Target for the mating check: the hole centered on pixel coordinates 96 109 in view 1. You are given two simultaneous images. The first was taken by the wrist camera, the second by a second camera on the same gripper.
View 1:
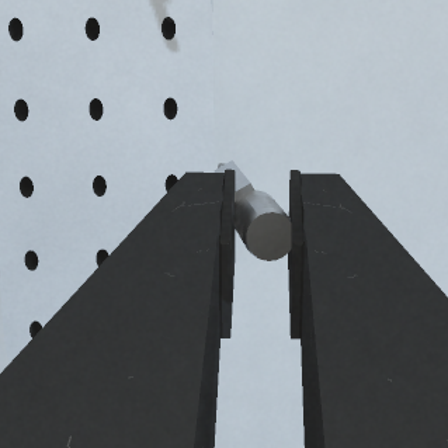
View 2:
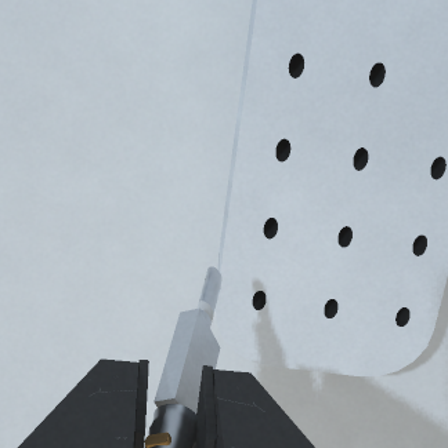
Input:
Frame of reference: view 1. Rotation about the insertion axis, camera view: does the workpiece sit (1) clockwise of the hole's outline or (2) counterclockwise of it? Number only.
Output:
2
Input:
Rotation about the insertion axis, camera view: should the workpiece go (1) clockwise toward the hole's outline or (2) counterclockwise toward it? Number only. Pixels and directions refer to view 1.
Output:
1
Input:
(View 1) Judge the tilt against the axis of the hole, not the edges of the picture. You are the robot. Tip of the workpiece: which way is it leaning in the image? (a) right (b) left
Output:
b
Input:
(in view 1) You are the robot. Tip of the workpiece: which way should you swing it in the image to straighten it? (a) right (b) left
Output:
a
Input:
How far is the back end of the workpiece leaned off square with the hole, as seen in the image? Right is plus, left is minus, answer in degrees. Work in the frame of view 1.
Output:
5°
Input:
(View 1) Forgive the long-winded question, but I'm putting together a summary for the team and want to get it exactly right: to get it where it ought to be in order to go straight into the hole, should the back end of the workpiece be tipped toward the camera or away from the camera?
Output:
Away
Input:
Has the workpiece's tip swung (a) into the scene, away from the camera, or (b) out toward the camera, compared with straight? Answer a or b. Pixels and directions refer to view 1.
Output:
a
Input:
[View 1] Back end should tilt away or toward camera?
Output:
away
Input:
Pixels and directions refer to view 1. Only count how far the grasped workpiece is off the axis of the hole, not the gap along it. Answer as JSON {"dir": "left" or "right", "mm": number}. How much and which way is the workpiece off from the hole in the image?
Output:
{"dir": "right", "mm": 24.2}
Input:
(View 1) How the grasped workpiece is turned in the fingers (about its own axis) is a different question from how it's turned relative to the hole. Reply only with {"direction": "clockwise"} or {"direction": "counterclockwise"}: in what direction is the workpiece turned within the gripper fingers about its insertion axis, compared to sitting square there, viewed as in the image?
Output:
{"direction": "counterclockwise"}
